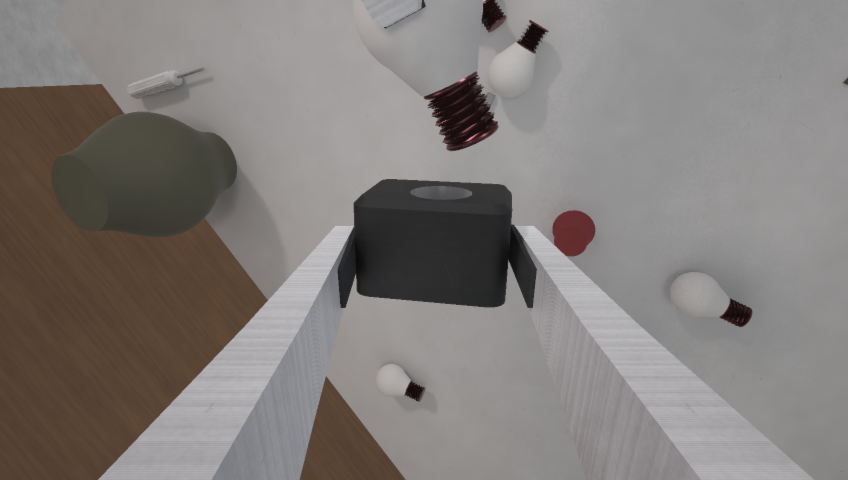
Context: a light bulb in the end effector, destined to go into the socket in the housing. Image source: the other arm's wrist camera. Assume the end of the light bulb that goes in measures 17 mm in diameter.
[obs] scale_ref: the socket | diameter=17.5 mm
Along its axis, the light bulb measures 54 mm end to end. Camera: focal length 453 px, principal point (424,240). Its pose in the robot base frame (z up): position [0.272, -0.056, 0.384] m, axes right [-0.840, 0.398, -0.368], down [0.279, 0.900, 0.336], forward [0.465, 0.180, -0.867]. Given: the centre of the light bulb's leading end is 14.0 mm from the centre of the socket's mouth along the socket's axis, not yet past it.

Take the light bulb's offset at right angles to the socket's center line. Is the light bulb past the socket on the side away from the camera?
Yes
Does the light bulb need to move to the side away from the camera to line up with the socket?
No
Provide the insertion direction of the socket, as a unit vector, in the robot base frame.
[0.42, 0.90, 0.05]
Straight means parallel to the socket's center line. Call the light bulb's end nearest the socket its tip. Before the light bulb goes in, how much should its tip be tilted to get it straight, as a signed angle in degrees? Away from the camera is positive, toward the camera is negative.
-6°
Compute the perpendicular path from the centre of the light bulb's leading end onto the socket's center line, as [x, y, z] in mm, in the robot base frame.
[4.6, -2.7, 11.5]
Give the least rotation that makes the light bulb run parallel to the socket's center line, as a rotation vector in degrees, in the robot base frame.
[12, -4, -23]
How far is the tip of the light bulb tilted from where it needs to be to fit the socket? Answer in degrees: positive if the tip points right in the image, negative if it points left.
+25°
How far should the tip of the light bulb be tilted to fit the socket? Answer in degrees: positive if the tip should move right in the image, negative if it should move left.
-25°
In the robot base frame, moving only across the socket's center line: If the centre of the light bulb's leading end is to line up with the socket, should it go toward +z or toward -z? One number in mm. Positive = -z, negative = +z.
-11.5
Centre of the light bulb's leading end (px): (472,139)
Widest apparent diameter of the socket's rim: 62 px
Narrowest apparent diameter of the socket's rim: 14 px
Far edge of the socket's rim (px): (442,186)
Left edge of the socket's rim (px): (410,191)
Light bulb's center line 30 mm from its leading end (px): (429,36)
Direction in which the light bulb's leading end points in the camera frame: [0.42, 0.84, 0.35]
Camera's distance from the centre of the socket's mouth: 12.9 cm
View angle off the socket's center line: 77 degrees
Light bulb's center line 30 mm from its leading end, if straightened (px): (478,25)
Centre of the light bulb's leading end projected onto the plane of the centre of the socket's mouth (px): (470,186)
